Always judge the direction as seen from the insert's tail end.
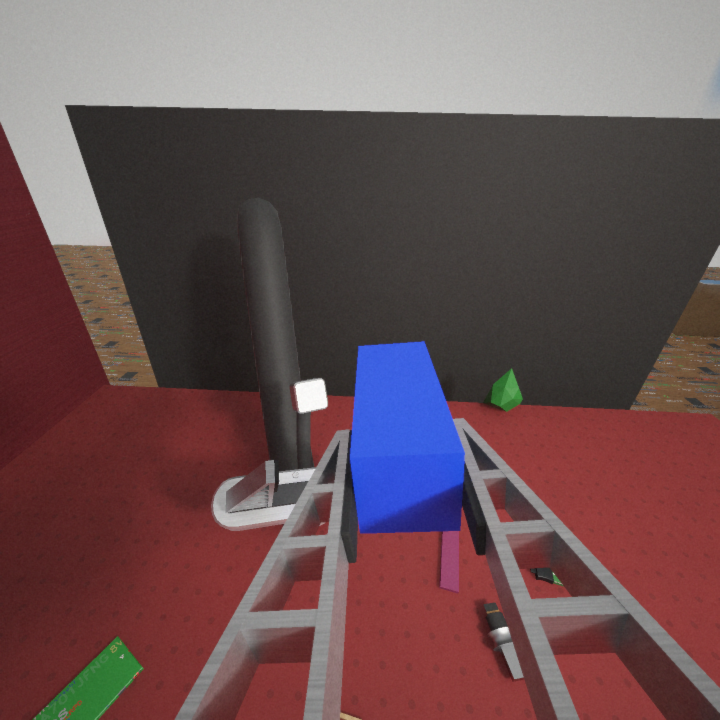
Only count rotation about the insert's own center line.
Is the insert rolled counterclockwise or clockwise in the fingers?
clockwise
